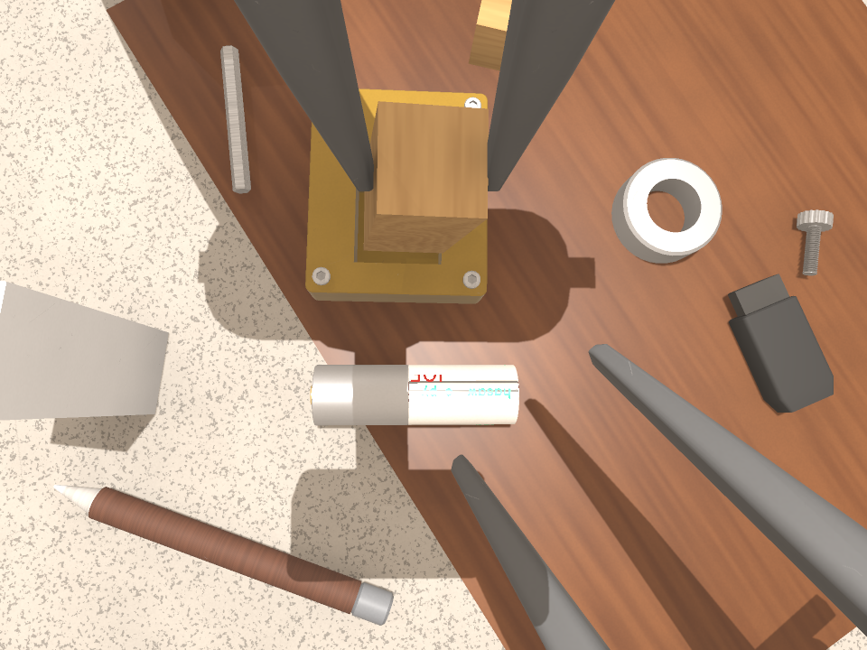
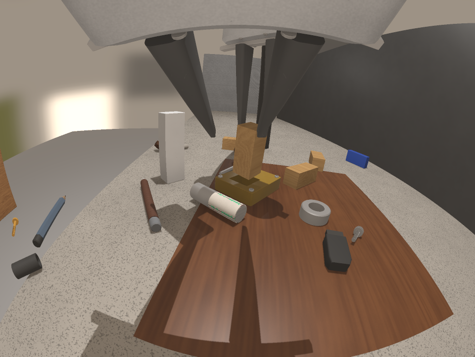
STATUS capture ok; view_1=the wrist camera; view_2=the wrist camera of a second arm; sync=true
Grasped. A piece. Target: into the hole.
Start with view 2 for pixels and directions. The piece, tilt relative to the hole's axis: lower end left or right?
Left
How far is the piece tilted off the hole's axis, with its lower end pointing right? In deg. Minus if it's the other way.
-2
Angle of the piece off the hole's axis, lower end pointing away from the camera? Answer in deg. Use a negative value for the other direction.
8
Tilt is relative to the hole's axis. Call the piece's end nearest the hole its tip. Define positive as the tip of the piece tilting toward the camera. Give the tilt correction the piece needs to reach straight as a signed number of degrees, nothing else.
8
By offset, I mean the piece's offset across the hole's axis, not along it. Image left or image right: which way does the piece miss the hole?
Image right
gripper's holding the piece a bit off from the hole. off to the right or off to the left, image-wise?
to the right
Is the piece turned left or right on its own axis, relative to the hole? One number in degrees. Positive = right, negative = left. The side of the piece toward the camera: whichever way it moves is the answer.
1
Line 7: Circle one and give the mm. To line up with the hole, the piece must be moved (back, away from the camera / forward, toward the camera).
Back, away from the camera, 1.1 mm
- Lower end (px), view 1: (404, 212)
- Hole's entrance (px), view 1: (398, 220)
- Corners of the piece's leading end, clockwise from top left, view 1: (364, 170), (443, 174), (443, 253), (363, 250)
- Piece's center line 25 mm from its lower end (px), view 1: (413, 195)
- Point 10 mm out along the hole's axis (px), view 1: (398, 212)
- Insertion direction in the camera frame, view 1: [-0.05, 0.12, 0.99]
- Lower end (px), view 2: (246, 172)
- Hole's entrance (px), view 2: (244, 179)
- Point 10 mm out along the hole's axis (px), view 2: (245, 172)
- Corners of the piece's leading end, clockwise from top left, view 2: (232, 171), (244, 165), (260, 172), (248, 180)
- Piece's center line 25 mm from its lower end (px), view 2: (249, 155)
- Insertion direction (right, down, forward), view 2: [-0.08, 0.92, 0.39]
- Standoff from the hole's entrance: 10.5 mm
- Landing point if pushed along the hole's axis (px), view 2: (245, 179)
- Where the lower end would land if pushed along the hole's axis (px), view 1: (403, 220)
